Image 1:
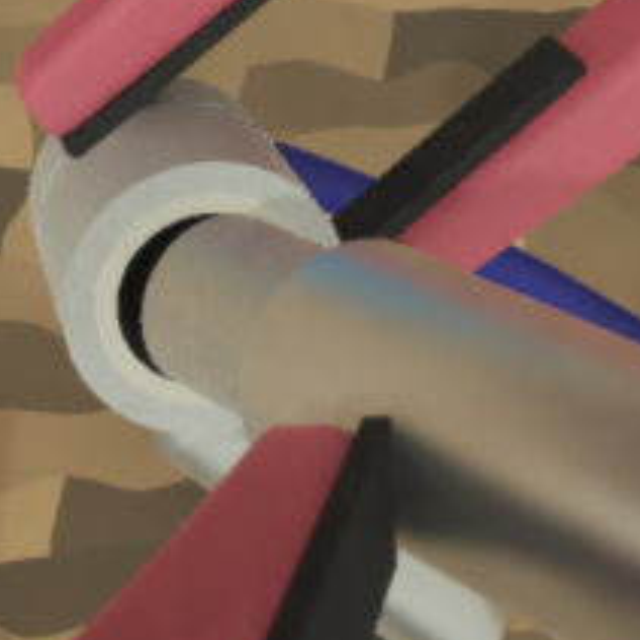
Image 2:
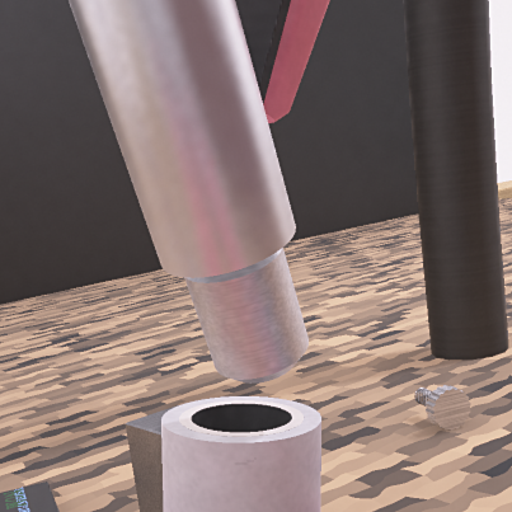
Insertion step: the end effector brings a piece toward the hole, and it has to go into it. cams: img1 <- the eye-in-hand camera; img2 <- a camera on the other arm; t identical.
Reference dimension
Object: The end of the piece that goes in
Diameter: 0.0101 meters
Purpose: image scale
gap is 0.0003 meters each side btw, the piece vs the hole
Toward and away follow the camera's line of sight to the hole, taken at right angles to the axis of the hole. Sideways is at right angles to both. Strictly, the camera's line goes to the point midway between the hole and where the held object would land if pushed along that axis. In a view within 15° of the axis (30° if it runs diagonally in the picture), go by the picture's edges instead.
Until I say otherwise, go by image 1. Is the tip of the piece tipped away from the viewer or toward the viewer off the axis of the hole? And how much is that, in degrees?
toward, 10°

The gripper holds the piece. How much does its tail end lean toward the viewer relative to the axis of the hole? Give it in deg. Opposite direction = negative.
-10

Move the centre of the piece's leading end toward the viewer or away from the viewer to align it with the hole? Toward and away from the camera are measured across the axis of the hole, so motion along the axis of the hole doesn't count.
away

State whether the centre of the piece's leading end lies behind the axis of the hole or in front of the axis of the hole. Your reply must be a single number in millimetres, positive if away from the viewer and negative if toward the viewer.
-2.6
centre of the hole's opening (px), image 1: (208, 299)
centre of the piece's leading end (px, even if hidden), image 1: (207, 293)
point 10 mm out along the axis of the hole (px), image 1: (237, 356)
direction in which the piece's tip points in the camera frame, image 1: [-0.70, -0.18, 0.69]
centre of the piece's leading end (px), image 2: (265, 363)
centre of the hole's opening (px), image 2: (241, 417)
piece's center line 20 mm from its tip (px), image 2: (210, 187)
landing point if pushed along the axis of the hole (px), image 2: (265, 419)
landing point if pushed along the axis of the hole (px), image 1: (191, 261)

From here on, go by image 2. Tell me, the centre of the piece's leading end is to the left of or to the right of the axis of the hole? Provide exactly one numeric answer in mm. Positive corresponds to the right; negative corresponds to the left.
2.5

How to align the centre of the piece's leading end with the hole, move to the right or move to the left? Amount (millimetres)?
left, 2.5 mm
